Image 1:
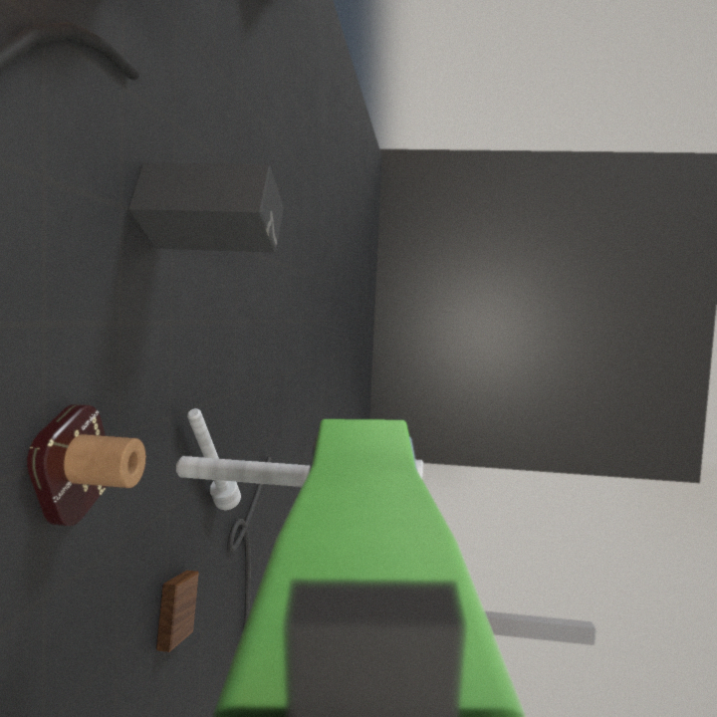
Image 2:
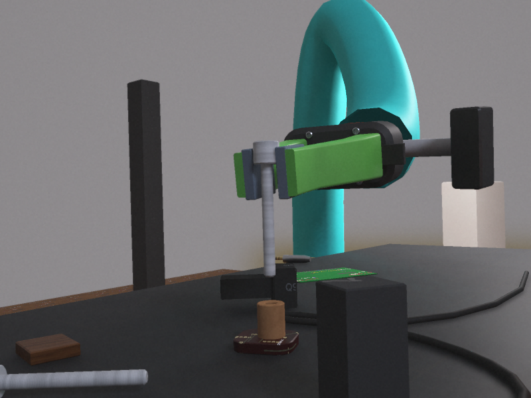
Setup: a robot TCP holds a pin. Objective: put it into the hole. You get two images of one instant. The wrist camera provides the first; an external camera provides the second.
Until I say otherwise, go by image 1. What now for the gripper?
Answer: It's lined up and straight, so slide it straight in.
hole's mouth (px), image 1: (134, 463)
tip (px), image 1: (179, 466)
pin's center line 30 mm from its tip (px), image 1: (281, 474)
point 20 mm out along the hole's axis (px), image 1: (200, 468)
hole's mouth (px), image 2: (270, 302)
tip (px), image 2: (269, 276)
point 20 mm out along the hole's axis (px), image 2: (269, 263)
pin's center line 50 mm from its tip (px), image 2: (266, 179)
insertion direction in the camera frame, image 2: [0.03, 1.00, 0.00]
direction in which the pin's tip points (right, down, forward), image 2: [0.03, 1.00, 0.00]
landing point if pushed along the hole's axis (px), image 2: (270, 302)
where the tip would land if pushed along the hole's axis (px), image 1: (134, 463)
